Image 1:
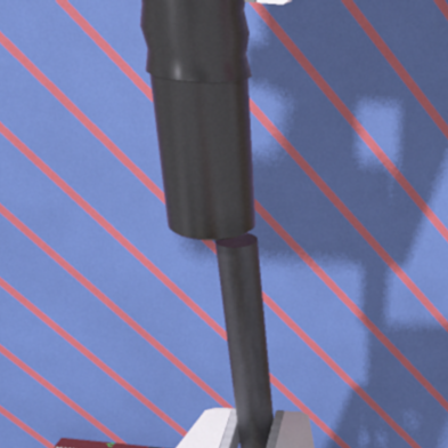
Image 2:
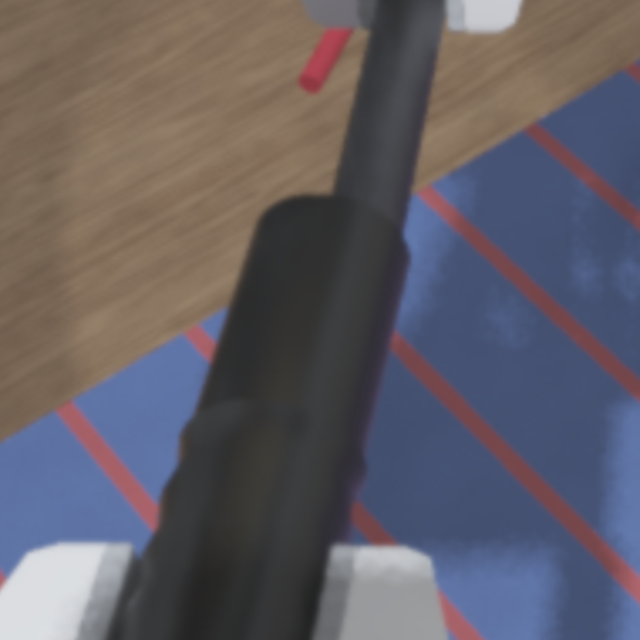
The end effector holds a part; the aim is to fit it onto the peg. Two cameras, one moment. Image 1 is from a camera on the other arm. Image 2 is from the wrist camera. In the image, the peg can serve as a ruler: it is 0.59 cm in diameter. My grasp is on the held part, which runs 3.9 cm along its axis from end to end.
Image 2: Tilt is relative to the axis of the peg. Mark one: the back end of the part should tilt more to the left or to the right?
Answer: right
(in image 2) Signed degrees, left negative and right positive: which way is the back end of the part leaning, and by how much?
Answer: -2°
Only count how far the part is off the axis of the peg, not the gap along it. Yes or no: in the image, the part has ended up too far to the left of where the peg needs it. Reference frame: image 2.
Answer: Yes
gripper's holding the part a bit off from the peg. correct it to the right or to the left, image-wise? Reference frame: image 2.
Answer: to the right
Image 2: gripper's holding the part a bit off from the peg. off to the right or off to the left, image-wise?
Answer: to the left
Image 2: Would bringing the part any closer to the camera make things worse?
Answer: Yes
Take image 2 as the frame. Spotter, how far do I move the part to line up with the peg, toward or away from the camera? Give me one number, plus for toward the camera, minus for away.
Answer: -8 mm
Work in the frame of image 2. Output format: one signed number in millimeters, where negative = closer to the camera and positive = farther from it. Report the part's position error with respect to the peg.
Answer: -8
